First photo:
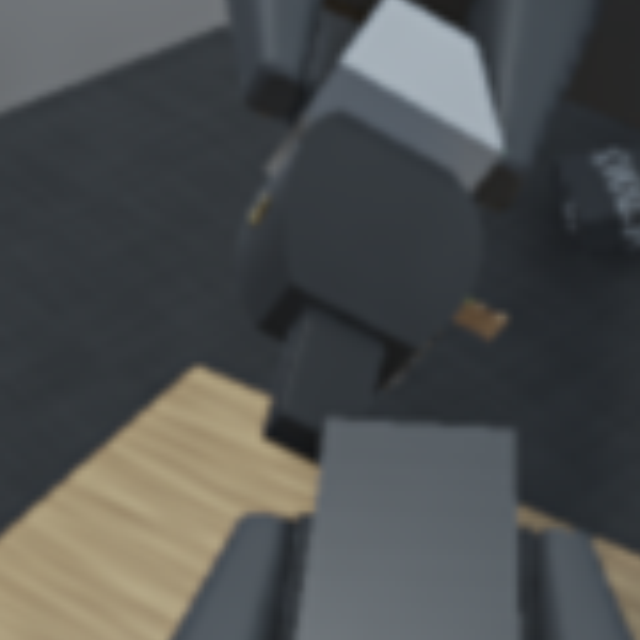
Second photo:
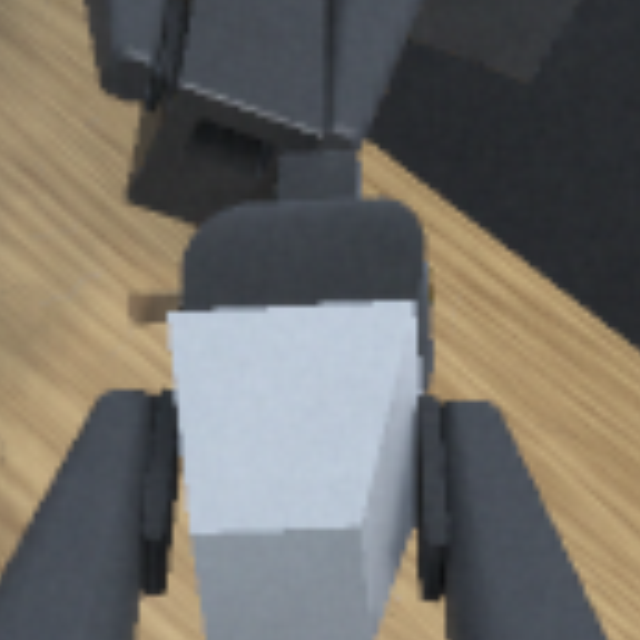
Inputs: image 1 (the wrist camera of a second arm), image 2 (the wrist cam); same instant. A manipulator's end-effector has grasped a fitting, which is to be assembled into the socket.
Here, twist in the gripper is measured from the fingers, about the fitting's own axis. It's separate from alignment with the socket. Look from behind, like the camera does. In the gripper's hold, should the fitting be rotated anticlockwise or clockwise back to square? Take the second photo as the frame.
It should be rotated clockwise by 7 degrees.
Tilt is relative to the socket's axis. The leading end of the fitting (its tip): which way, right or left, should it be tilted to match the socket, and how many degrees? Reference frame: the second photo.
Left, 2°
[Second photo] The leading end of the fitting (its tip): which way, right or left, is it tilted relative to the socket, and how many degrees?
Right, 2°
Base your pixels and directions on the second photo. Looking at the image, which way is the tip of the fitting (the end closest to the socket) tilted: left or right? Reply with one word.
right
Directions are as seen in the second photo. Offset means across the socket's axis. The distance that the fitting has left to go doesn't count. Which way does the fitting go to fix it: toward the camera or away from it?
Toward the camera, 1.9 mm.
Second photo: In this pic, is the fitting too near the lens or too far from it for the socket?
Too far
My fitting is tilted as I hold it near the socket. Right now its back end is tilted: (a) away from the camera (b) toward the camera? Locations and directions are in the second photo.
b
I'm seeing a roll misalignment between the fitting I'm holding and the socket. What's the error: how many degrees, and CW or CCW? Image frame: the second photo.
29° CCW
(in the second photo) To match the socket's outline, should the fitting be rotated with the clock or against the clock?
with
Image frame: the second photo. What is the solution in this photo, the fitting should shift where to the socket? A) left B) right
A
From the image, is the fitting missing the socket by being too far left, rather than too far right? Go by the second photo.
No
